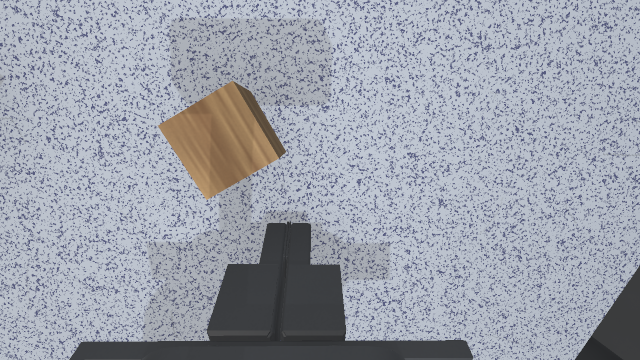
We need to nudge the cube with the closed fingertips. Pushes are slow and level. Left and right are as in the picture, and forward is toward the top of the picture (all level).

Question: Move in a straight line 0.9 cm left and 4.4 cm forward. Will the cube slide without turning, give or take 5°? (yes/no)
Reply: no
